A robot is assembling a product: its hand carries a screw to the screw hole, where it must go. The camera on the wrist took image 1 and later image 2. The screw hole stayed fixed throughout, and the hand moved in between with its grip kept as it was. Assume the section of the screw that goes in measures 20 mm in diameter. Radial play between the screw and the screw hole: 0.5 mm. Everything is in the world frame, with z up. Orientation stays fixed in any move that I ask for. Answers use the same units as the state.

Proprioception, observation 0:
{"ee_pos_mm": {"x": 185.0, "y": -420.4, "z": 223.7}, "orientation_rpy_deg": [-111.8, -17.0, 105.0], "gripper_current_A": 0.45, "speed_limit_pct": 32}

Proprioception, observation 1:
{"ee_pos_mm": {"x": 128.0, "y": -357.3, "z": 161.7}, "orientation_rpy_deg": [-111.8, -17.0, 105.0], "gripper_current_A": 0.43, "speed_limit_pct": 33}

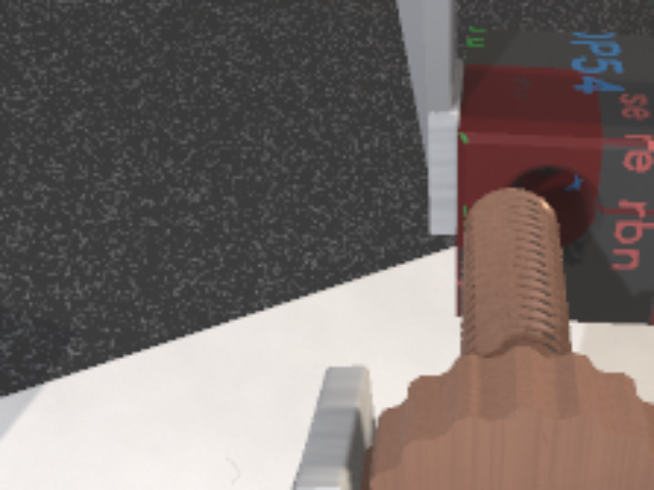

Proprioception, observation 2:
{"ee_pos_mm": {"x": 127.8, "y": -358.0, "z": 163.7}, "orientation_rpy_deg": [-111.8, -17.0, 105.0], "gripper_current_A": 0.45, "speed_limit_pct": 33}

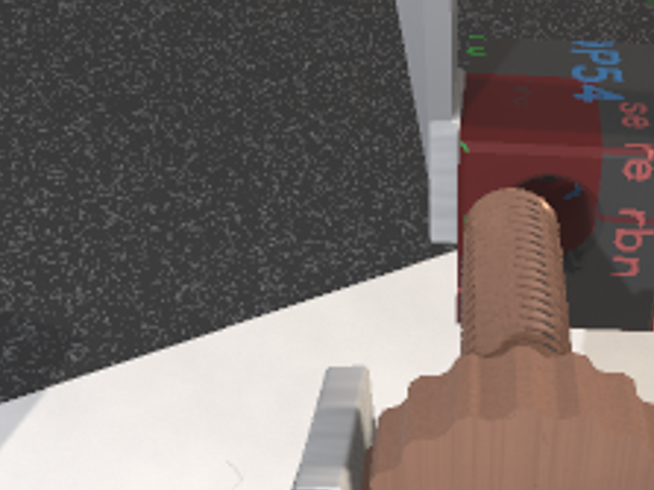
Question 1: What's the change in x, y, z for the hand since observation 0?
{"x": -57.2, "y": 62.4, "z": -60.0}
